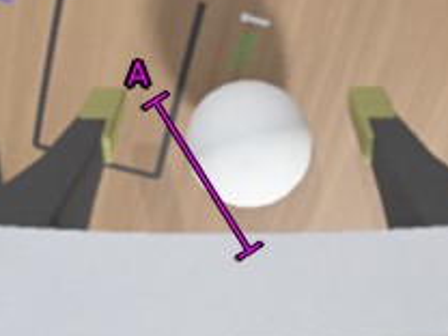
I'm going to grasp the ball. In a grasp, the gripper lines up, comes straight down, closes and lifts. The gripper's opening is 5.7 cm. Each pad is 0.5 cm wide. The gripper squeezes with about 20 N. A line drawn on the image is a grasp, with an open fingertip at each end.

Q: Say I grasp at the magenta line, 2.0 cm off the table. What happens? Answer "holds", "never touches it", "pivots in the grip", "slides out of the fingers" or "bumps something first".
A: slides out of the fingers
